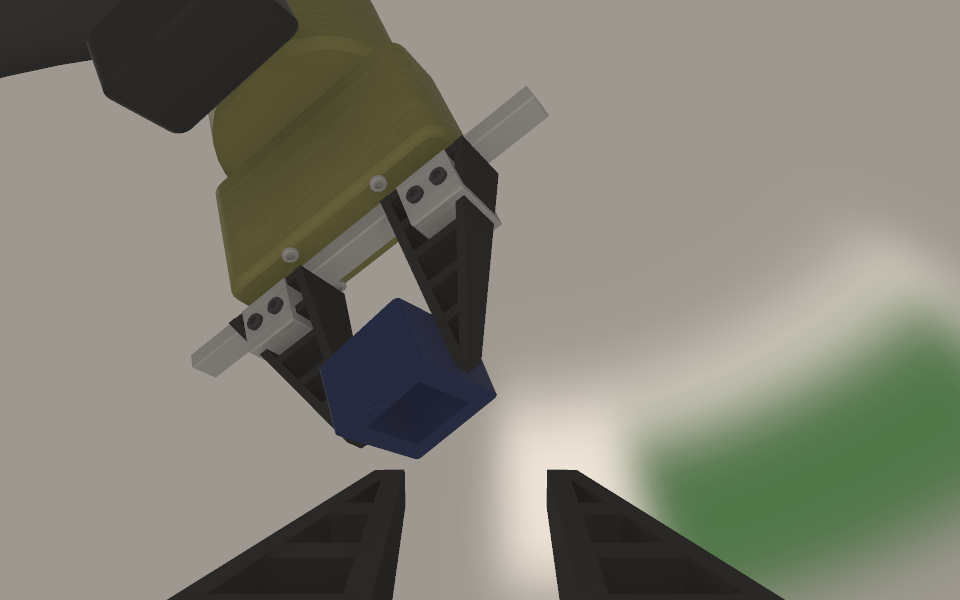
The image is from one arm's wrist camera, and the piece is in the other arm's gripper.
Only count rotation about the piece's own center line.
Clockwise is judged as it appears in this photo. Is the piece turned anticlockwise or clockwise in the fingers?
Anticlockwise
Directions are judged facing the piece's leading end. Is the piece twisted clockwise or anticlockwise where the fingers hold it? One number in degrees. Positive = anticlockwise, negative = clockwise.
7
